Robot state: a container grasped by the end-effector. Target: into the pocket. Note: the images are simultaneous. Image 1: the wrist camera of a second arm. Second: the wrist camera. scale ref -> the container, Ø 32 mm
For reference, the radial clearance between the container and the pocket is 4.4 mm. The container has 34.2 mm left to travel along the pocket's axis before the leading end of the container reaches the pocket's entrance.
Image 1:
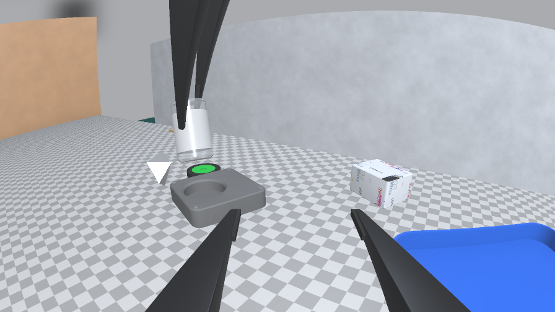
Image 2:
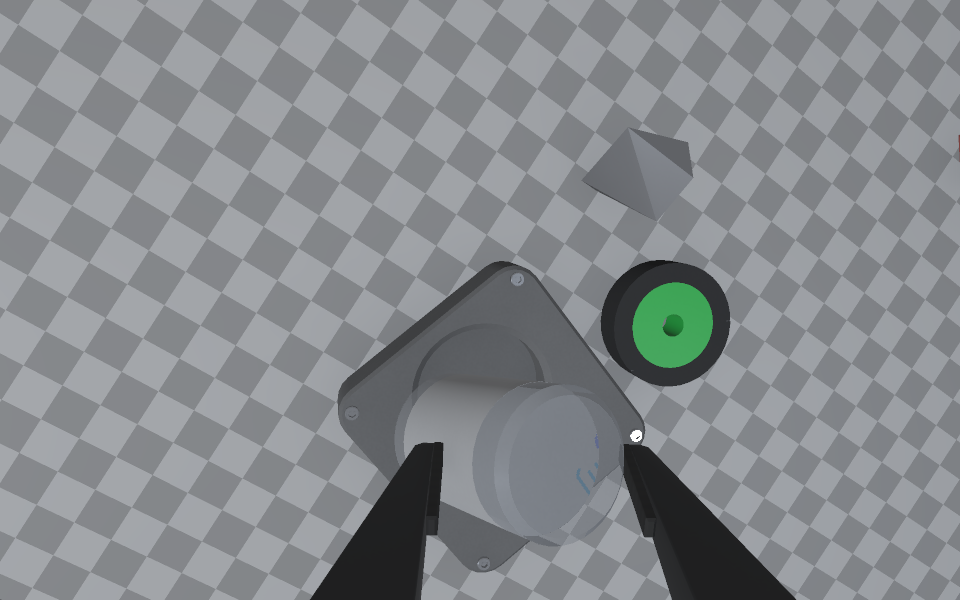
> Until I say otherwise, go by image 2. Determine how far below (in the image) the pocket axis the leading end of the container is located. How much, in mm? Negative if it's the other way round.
0.4

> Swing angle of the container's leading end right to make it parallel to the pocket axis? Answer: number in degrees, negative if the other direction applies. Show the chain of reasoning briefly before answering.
Leading end at (448, 434)
50 mm back along its center line: (562, 464)
If it were straight, that would be at (489, 516)
The difference has a component of 76.7 px right
At about 4.94 px/mm, that's 76.7 / 4.94 = 15.5 mm
Its back end leans asin(15.5 / 50) = 18° that way, so its leading end points left
So: 18

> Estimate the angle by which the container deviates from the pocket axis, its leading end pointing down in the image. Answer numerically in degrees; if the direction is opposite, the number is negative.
9

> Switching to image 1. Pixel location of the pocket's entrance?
(204, 187)

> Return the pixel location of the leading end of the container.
(196, 159)

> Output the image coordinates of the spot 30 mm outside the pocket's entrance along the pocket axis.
(201, 158)

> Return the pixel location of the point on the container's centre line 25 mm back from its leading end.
(191, 131)

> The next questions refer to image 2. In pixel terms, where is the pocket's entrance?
(483, 394)

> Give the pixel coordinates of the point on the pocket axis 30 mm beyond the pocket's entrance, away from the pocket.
(506, 423)

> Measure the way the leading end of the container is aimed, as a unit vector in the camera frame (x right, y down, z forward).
[-0.49, 0.04, 0.87]

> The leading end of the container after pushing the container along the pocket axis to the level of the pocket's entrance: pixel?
(430, 398)

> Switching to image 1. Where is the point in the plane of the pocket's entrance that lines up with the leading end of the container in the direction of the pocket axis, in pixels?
(200, 195)

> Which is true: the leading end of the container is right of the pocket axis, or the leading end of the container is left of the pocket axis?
Left

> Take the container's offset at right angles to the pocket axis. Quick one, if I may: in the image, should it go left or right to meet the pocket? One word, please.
right
